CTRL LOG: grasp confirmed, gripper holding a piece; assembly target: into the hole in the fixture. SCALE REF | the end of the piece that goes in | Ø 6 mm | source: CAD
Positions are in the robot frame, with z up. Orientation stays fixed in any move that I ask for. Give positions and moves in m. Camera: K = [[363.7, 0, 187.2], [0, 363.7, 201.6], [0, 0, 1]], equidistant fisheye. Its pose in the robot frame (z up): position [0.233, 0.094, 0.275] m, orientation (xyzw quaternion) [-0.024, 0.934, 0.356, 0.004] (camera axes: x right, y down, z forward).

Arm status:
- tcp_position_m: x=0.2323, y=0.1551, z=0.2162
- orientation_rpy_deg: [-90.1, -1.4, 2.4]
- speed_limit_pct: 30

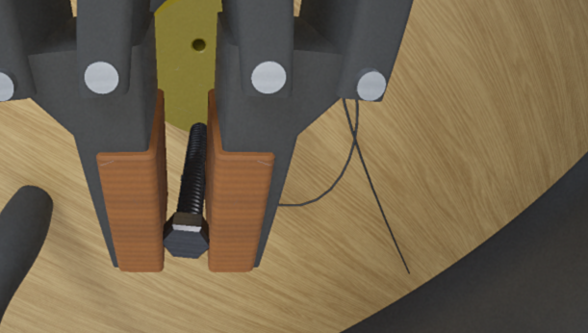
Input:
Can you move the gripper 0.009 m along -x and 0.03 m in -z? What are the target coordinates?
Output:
x=0.2233, y=0.1551, z=0.1862
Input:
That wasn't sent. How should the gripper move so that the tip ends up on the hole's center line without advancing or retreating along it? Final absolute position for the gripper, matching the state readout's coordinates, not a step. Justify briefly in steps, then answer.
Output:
Now at x=0.2323, y=0.1551, z=0.2162
Move by x=0.0000, y=-0.0001, z=0.0000
x: 0.2323 + 0.0000 = 0.2323
y: 0.1551 - 0.0001 = 0.1550
z: 0.2162 + 0.0000 = 0.2162
Answer: x=0.2323, y=0.1550, z=0.2162
